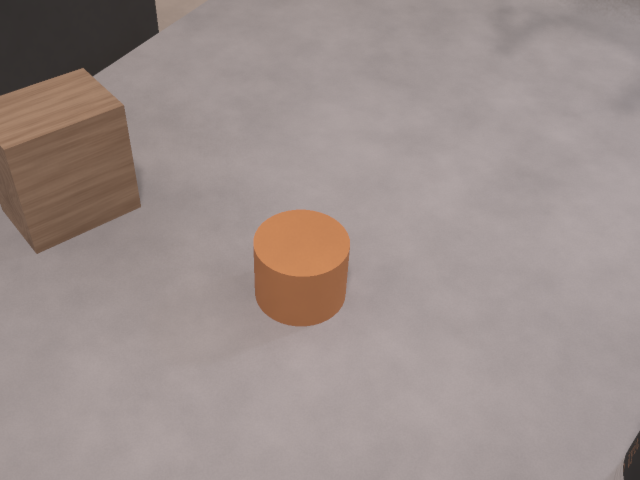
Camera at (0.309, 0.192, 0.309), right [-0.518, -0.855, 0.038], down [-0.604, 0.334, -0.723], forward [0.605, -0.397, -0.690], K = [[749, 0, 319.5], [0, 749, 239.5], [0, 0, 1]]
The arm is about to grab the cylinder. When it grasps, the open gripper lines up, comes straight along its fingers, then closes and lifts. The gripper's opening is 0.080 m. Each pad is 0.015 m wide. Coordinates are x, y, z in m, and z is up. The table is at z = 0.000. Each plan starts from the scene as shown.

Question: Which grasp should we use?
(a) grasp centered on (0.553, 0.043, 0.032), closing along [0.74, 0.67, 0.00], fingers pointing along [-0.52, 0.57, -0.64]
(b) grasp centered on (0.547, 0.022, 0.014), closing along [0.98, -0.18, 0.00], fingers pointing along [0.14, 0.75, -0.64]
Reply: (a)
